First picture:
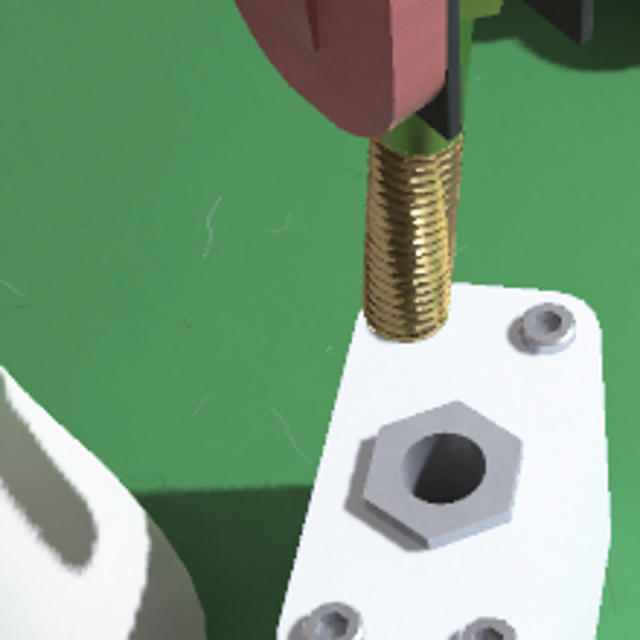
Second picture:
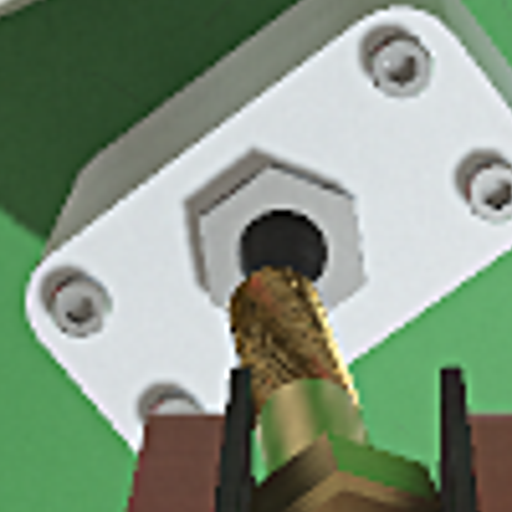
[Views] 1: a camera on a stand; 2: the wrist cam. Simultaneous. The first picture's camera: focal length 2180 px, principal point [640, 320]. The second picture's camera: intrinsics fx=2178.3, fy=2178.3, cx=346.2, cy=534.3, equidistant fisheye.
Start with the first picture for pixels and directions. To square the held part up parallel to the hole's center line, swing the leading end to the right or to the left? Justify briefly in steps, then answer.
Leading end at [405, 312]
20 mm back along its center line: [415, 154]
If it were straight, that would be at [380, 164]
The difference has a component of 35.4 px to the right
At about 12.04 px/mm, that's 35.4 / 12.04 = 2.9 mm
Its rear end leans asin(2.9 / 20) = 8° that way, so its leading end points to the left
So: right
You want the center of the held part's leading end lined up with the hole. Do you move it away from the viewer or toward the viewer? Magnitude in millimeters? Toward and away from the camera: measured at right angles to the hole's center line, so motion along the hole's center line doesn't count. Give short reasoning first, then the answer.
The first picture: leading end at [405, 312], hole at [443, 468]
The second picture: leading end at [274, 310], hole at [282, 253]
Let g be the gap along the axis, d the offset away from the first picture's camera, and s the offset to the right in the first picture
s ≈ -1.1 mm
In the first picture it looks 14.4 mm out along the axis: 0.57 g + 0.82 d = 14.4
In the second picture it looks 4.7 mm out along the axis: 0.29 g - 0.84 d + 0.46 s = 4.7
Solving: g = 22.8 mm, d = 1.7 mm
So: toward, 1.7 mm
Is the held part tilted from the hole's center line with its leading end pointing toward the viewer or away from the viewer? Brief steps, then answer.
If it were straight, the held part would be seen about 39° from end-on
It's seen about 41° from end-on
Its rear end leans 41 - 39 = 2° away from the viewer, so its leading end points toward the viewer
So: toward
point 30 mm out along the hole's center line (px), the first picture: [412, 275]
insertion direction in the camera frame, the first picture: [0.02, 0.61, 0.79]
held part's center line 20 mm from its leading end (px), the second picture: [303, 407]
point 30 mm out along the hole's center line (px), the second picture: [271, 360]
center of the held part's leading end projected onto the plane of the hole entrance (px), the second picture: [281, 232]
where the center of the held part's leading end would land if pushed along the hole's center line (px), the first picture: [429, 456]
